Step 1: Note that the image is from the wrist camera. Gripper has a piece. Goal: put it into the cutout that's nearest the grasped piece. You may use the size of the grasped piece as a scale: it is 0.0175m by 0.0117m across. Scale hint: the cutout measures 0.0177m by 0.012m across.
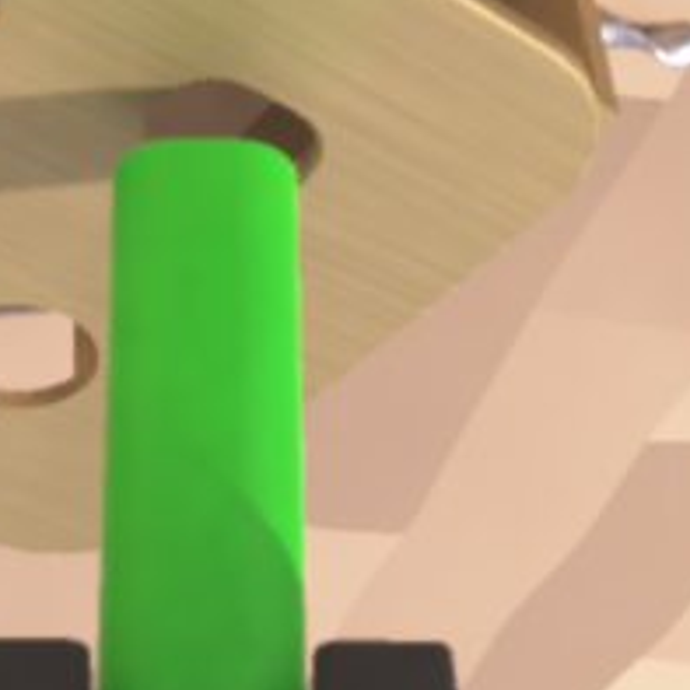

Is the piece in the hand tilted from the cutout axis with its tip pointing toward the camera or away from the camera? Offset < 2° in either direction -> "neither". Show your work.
Tip at (204, 170)
50 mm back along its center line: (201, 651)
If it were straight, that would be at (232, 628)
The difference has a component of 23.4 px away from the camera
At about 5.88 px/mm, that's 23.4 / 5.88 = 4.0 mm
Its rear end leans asin(4.0 / 50) = 5° that way, so its tip points toward the camera
Final answer: Toward
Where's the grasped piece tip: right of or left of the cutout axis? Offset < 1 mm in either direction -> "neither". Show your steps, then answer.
Tip at (204, 170), cutout at (232, 141)
Gap along the axis ≈ 5.2 mm
Pushed straight in, it lands at (201, 130)
Its miss has a component of 29.7 px left
Scale that way ≈ 10.32 px/mm
Offset = 29.7 / 10.32 = 2.9 mm
Final answer: Left
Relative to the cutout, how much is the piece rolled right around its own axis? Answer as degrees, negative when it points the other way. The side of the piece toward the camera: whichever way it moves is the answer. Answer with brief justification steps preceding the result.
Across its tip, its midline runs from (126, 170) to (282, 171)
Matched to the cutout, that would run from (140, 139) to (265, 200)
So it's rolled about 36° left
Final answer: -36
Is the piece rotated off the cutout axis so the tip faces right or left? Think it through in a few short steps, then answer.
Tip at (204, 170)
50 mm back along its center line: (201, 651)
If it were straight, that would be at (232, 628)
The difference has a component of 33.2 px left
At about 12.16 px/mm, that's 33.2 / 12.16 = 2.7 mm
Its rear end leans asin(2.7 / 50) = 3° that way, so its tip points right
Final answer: Right
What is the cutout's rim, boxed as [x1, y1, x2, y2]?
[147, 83, 315, 194]
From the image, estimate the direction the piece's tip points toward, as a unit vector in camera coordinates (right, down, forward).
[0.00, -0.90, 0.43]
